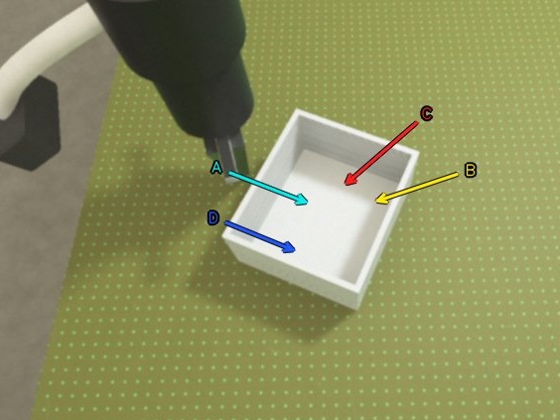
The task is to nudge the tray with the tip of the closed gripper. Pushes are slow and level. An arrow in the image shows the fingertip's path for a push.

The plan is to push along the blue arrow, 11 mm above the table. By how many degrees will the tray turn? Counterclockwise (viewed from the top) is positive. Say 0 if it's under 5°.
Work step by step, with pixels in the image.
The push goes from (226, 222) to (292, 249).
In the image, it goes mostly right.
The center of mass is at (326, 211). Projected to the push's height, it's at (327, 216).
The push's line passes below the center of mass.
Pushing right, below the center of mass, turns it counterclockwise.
Answer: 29
